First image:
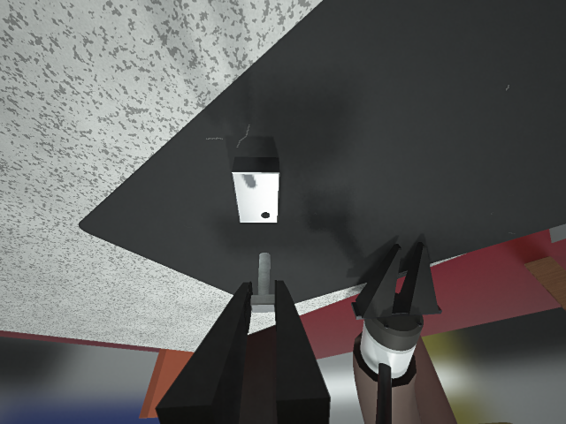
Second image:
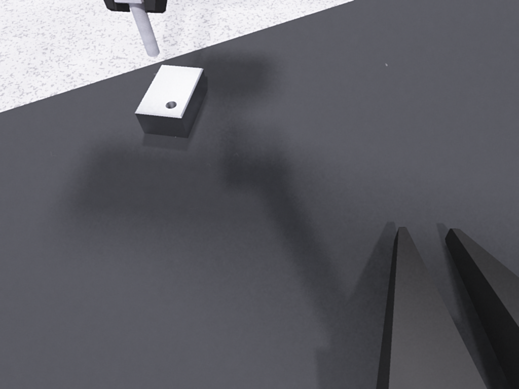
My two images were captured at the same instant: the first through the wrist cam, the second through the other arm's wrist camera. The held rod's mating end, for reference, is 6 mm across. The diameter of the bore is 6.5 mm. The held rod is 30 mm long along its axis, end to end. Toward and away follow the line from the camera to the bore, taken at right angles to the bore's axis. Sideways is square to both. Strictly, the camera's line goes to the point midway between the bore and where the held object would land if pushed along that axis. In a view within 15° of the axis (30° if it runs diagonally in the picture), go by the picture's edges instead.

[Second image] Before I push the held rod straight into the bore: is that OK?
Yes. It's lined up and straight, so push it straight in.
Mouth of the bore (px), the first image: (265, 215)
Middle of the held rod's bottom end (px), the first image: (264, 254)
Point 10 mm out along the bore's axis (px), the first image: (265, 226)
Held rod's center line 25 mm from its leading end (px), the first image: (263, 298)
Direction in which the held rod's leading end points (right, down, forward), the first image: [-0.03, -0.73, 0.69]
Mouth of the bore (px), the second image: (171, 104)
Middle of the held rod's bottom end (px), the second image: (153, 53)
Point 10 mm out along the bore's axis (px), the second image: (166, 90)
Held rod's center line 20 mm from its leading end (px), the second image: (138, 9)
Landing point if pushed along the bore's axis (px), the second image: (171, 105)
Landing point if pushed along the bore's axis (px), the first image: (265, 215)
